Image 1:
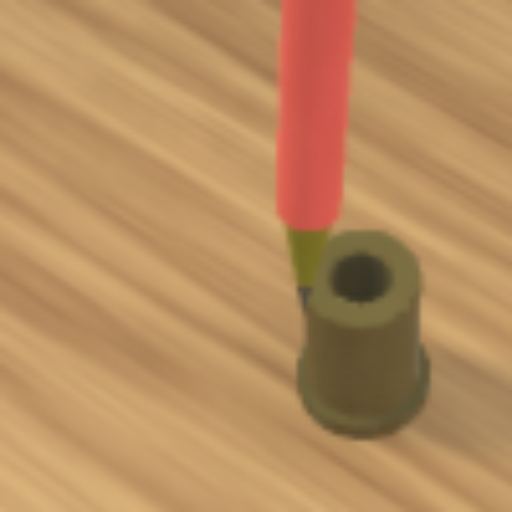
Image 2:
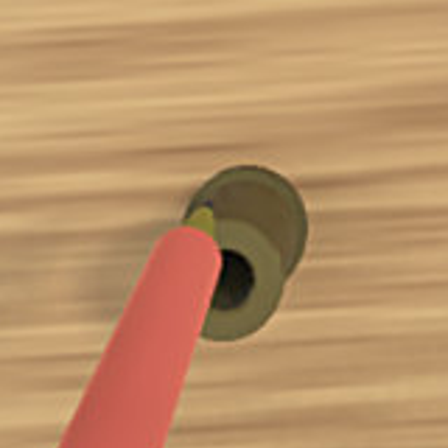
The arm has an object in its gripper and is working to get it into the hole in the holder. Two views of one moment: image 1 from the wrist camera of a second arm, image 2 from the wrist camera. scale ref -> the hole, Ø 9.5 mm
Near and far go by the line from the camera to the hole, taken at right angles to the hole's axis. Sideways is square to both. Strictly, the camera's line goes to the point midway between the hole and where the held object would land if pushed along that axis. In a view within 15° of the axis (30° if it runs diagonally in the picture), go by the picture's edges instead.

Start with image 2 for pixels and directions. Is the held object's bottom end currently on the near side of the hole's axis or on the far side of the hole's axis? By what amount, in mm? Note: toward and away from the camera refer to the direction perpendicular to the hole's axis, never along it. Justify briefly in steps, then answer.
Image 2: leading end at [209, 203], hole at [223, 281]
Image 1: leading end at [303, 303], hole at [361, 276]
Let g be the gap along the axis, d the offset away from image 2's camera, and s the offset to the right in image 2
s ≈ -7.4 mm
In image 2 it looks -9.1 mm out along the axis: 0.32 g + 0.95 d + 0.06 s = -9.1
In image 1 it looks -3.9 mm out along the axis: 0.58 g + 0.3 d + 0.76 s = -3.9
Solving: g = 9.3 mm, d = -12.2 mm
Answer: near side, 12.2 mm
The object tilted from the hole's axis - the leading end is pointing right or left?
left
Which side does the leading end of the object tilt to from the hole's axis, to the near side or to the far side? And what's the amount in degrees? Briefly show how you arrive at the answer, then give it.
Leading end at [209, 203]
50 mm back along its center line: [139, 378]
If it were straight, that would be at [137, 321]
The difference has a component of 51.3 px to the far side
At about 9.99 px/mm, that's 51.3 / 9.99 = 5.1 mm
Its back end leans asin(5.1 / 50) = 6° that way, so its leading end points to the near side
Answer: near side, 6°
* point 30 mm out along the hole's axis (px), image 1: [358, 152]
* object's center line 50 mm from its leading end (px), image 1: [316, 46]
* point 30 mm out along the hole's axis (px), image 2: [192, 354]
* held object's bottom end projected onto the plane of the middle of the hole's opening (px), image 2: [217, 189]
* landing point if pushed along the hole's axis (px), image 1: [306, 337]
